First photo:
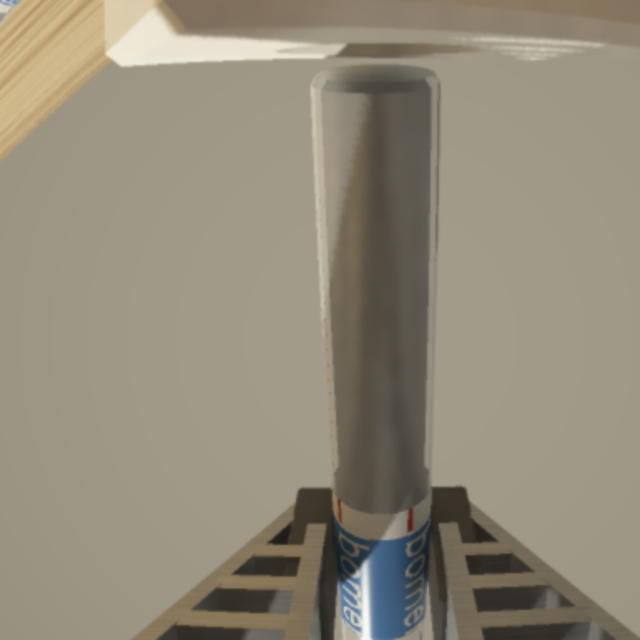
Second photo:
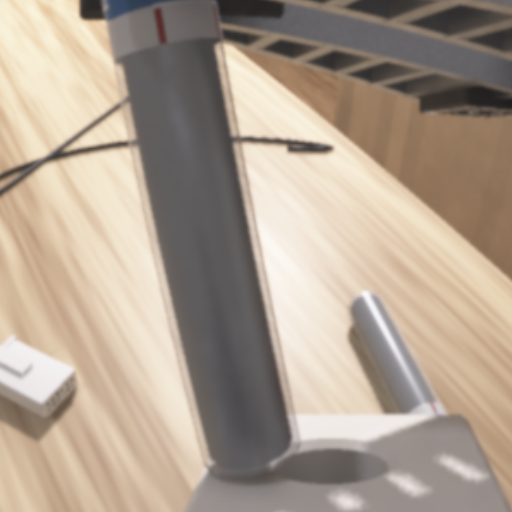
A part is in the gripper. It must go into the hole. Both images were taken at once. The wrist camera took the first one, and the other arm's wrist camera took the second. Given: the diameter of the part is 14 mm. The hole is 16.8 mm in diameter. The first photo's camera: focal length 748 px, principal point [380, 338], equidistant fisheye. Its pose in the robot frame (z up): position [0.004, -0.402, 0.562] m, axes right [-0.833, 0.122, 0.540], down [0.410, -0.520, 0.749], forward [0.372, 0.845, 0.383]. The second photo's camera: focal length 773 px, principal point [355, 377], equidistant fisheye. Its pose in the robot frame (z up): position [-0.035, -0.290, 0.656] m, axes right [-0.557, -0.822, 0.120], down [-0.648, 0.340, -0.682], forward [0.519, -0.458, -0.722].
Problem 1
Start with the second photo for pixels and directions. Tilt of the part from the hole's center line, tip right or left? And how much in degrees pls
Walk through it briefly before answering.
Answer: Tip at [253, 457]
50 mm back along its center line: [175, 93]
If it were straight, that would be at [244, 87]
The difference has a component of 66.6 px left
At about 7.79 px/mm, that's 66.6 / 7.79 = 8.5 mm
Its back end leans asin(8.5 / 50) = 10° that way, so its tip points right
So: right, 10 deg

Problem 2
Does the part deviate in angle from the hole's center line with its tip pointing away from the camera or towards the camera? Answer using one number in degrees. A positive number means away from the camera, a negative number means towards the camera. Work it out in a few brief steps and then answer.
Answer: If it were straight, the part would be seen about 70° from end-on
It's seen about 67° from end-on
Its back end leans 70 - 67 = 3° towards the camera, so its tip points away from the camera
So: 3

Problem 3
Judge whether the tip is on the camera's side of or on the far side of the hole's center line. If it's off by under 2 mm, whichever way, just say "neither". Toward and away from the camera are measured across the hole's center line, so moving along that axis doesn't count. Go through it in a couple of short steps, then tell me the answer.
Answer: The second photo: tip at [253, 457], hole at [330, 459]
The first photo: tip at [375, 72], hole at [381, 49]
Let g be the gap along the axis, d the offset away from the second photo's camera, and s the offset to the right in the second photo
s ≈ -11.0 mm
In the second photo it looks 0.4 mm out along the axis: 0.94 g + 0.35 d + 0.02 s = 0.4
In the first photo it looks -0.6 mm across the axis (right is positive): -0.94 d + 0.35 s = -0.6
Solving: g = 1.9 mm, d = -3.5 mm
So: camera's side

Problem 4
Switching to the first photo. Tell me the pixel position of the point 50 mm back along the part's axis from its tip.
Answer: [381, 449]

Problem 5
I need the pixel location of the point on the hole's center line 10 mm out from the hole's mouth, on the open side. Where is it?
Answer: [382, 156]

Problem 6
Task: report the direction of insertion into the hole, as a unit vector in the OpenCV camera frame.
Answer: [-0.01, -0.95, -0.33]

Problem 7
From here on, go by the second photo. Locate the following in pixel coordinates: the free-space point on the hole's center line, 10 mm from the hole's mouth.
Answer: [330, 392]

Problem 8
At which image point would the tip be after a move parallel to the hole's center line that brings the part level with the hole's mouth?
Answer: [253, 469]

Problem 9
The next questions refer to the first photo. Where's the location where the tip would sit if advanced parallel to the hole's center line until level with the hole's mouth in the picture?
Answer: [375, 55]

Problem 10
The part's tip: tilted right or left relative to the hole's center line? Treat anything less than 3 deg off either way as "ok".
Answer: ok
